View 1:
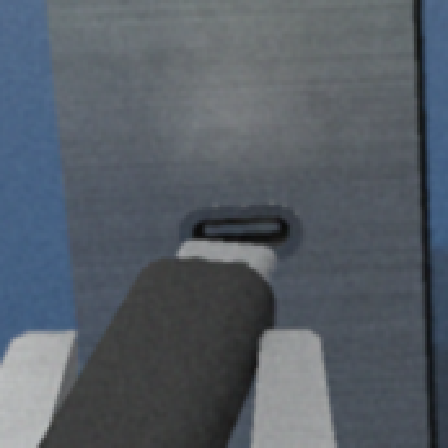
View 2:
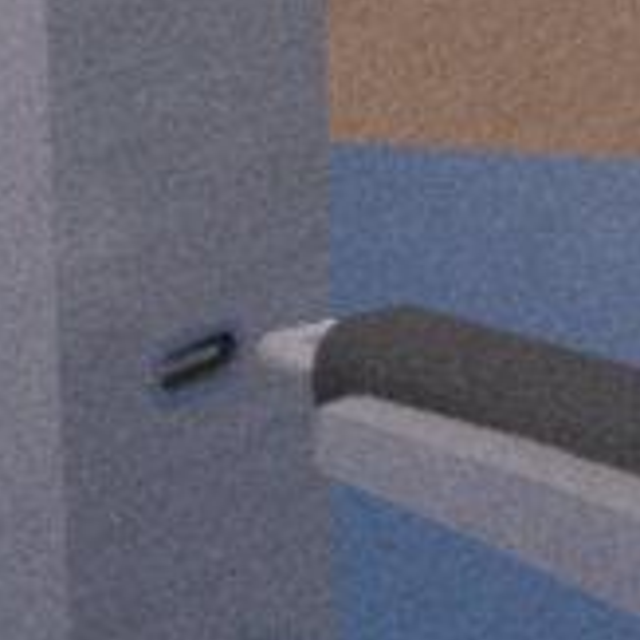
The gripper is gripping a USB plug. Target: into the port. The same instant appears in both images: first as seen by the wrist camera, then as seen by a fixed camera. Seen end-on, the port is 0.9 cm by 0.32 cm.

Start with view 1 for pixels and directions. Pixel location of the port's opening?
(241, 233)

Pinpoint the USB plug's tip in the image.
(229, 255)

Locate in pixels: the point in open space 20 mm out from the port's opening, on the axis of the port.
(224, 359)

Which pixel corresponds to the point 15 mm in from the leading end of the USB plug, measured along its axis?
(178, 358)

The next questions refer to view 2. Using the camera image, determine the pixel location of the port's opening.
(198, 361)

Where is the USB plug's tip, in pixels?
(298, 343)

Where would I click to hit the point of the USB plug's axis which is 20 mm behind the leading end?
(503, 403)

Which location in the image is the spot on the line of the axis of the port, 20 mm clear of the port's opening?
(428, 406)

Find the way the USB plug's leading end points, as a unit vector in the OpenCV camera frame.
[-0.68, -0.18, 0.71]

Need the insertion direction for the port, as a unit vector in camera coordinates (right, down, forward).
[-0.80, -0.13, 0.58]

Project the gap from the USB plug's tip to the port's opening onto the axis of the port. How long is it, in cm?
0.91 cm

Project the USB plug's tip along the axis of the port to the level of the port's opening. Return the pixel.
(195, 323)

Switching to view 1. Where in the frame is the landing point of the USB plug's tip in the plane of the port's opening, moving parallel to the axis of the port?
(236, 204)

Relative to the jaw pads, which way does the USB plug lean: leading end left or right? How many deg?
10 degrees right

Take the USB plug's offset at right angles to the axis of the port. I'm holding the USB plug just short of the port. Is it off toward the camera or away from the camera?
It's off toward the camera.

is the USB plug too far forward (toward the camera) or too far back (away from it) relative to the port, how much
too far forward, 2.8 mm

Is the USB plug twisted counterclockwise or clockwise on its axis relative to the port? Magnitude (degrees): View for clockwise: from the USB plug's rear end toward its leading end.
3 degrees clockwise

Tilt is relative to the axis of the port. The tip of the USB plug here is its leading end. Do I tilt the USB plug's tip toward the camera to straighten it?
No.

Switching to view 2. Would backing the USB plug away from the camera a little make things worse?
No
